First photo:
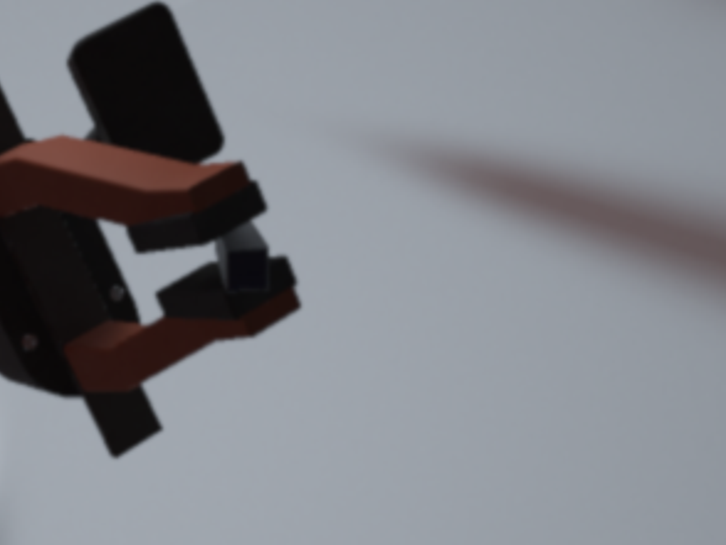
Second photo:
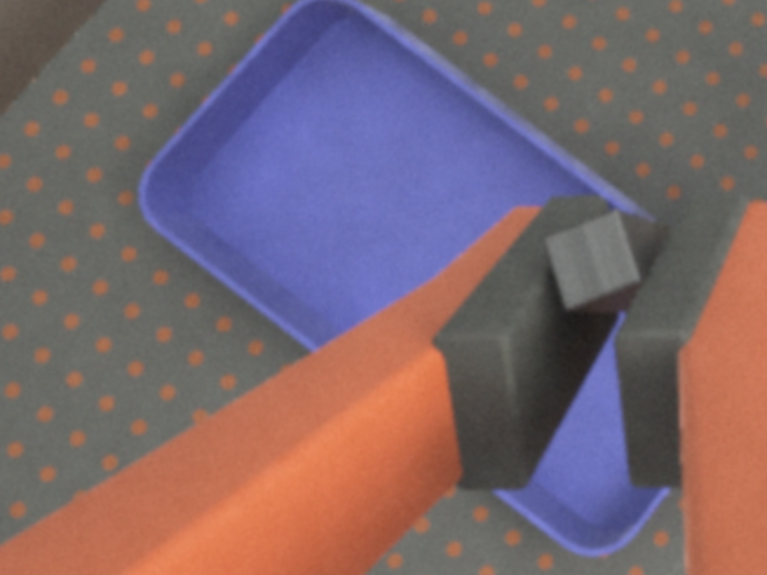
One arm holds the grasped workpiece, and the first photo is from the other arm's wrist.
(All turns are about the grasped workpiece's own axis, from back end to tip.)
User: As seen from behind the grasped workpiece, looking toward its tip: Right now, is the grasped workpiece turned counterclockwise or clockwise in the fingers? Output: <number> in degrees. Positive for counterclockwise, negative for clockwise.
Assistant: +21
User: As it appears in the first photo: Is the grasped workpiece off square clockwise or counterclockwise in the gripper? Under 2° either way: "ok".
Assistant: Clockwise
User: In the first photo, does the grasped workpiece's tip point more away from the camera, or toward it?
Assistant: Toward
